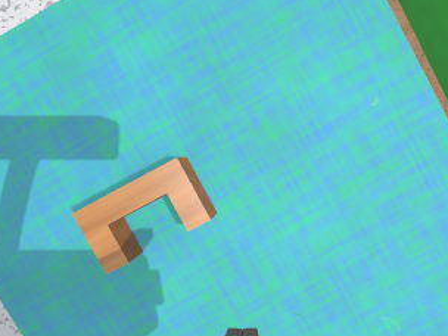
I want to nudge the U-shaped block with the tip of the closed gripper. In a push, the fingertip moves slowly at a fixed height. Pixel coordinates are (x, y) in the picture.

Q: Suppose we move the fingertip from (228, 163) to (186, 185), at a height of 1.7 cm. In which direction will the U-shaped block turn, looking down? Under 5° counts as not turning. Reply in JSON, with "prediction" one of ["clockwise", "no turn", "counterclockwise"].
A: {"prediction": "no turn"}
